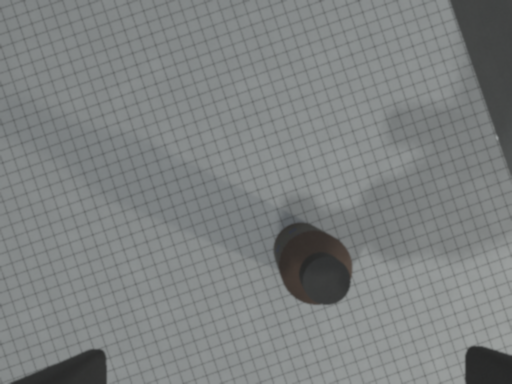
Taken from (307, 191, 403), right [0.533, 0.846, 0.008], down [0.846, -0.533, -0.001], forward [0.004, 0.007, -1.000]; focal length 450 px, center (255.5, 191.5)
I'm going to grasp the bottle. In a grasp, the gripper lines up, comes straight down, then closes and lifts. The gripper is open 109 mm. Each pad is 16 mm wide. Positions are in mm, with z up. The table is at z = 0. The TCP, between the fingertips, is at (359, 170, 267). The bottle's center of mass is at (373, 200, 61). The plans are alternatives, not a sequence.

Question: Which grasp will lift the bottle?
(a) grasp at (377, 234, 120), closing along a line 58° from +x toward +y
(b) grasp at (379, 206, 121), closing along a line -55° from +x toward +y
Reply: (b)
